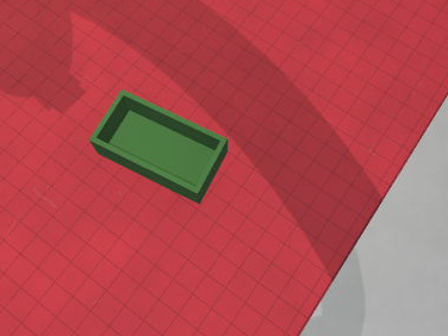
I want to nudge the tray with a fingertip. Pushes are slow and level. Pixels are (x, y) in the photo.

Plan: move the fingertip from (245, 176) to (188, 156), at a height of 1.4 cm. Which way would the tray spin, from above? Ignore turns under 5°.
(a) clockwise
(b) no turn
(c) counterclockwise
b
